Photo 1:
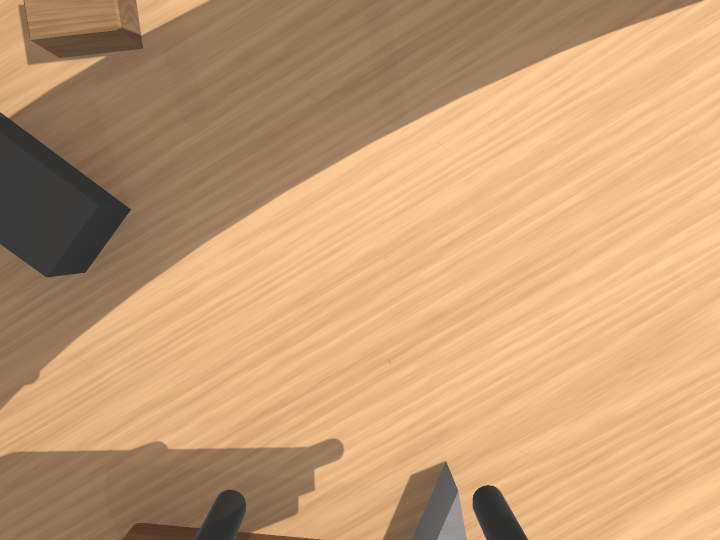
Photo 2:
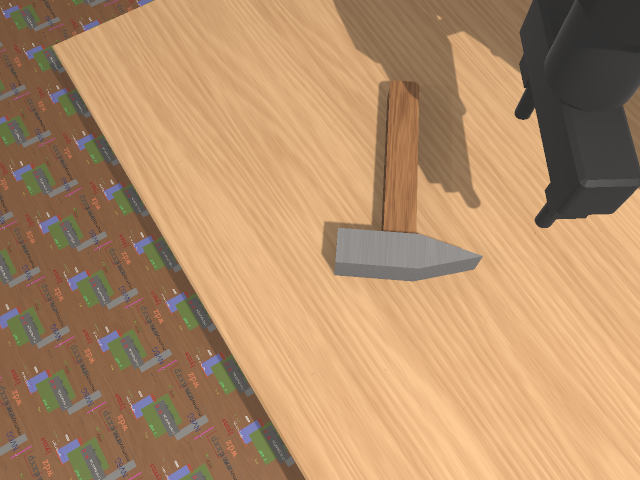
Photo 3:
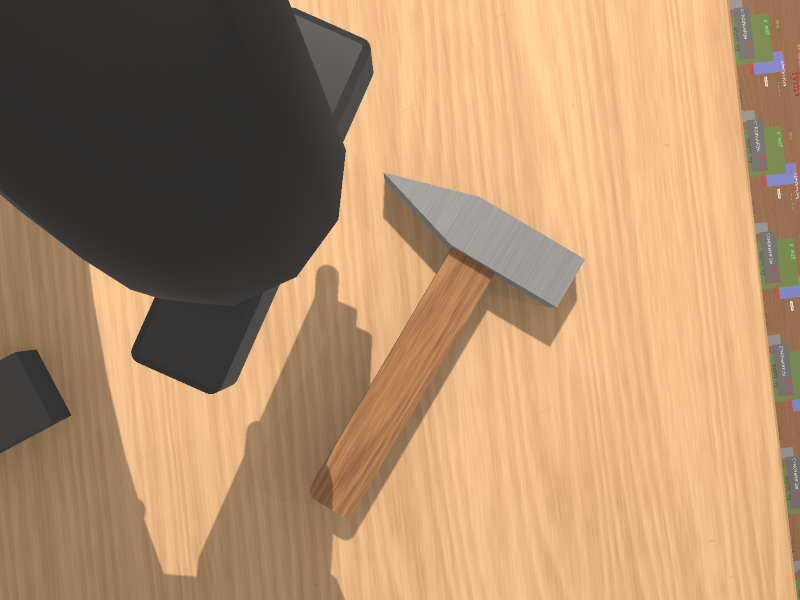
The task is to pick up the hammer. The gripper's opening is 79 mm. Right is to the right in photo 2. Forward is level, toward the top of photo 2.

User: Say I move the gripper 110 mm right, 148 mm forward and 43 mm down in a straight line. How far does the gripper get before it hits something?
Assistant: All the way
